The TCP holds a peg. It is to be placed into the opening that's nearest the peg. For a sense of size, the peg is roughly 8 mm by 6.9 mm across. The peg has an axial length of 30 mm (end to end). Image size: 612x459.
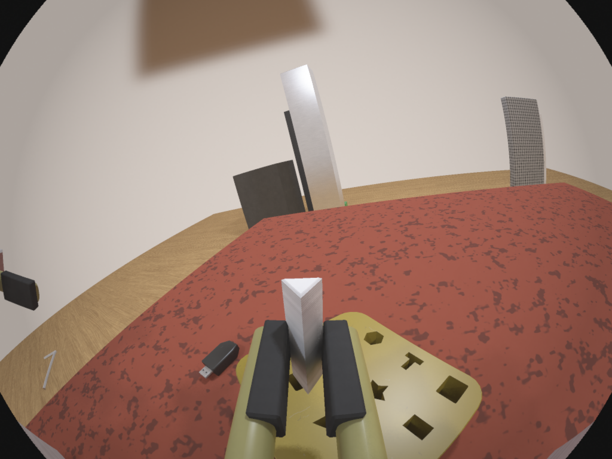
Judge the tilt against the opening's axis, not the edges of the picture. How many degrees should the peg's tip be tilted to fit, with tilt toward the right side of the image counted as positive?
4°
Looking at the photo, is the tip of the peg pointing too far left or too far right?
It's pointing too far left.
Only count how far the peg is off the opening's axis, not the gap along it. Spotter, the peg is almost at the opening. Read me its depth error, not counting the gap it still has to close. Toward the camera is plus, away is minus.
-1 mm
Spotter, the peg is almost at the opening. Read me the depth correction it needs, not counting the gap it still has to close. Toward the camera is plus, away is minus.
+1 mm
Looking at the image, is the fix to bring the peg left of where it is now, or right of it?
The fix is to bring it right.
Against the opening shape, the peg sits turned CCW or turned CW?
CW
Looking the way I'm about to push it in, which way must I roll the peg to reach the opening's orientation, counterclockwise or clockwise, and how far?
Counterclockwise, 29°.
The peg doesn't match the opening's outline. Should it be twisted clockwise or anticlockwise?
anticlockwise
